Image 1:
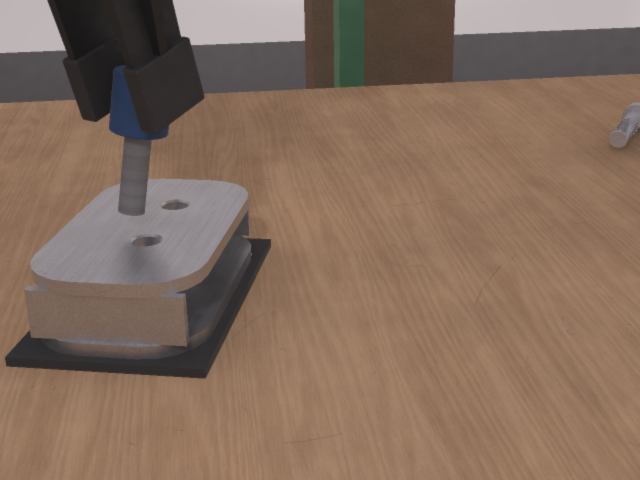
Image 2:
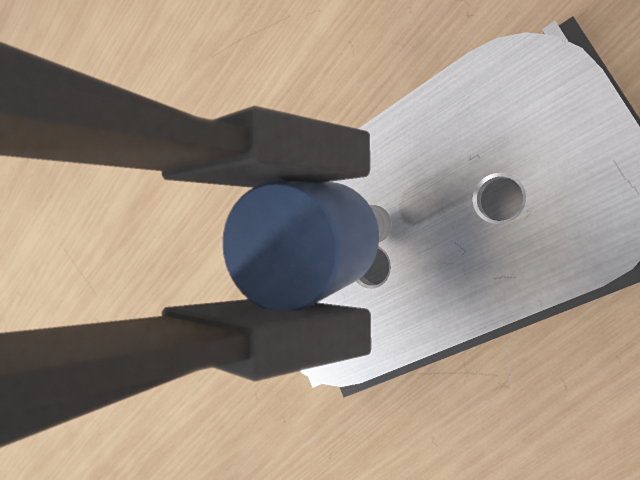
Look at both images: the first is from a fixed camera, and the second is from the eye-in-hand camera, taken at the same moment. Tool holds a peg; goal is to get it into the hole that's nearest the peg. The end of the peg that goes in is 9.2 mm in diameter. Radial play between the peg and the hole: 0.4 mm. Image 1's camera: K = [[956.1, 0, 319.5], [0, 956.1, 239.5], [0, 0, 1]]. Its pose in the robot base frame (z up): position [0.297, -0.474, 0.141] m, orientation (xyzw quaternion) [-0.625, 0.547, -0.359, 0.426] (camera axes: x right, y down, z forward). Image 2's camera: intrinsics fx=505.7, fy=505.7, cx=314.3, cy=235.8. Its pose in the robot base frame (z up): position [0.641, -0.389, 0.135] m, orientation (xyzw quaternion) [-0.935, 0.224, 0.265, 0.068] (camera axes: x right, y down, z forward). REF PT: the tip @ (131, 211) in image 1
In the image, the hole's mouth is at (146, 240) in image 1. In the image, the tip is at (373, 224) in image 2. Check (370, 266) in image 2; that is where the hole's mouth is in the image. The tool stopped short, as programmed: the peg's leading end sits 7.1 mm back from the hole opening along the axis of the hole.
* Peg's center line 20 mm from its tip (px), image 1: (136, 156)
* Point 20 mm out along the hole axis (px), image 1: (141, 185)
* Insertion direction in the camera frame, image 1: [0.02, 0.93, 0.38]
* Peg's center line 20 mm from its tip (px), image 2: (344, 231)
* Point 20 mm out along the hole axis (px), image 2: (330, 270)
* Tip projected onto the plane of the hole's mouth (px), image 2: (385, 225)
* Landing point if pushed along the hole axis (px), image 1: (133, 230)

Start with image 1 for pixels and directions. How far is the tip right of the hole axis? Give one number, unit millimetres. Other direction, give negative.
-4.1

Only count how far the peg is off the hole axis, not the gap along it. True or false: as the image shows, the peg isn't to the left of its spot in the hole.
False

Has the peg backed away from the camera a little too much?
Yes

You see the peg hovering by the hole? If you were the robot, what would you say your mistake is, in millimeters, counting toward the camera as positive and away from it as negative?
-10.5 mm

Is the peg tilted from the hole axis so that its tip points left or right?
Left

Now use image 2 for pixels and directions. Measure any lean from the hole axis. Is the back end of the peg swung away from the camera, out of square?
No

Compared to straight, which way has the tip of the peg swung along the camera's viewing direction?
Away from the camera

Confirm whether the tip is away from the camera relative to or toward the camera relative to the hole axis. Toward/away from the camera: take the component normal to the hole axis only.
Toward

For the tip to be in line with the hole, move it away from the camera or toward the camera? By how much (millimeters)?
4.4 mm away
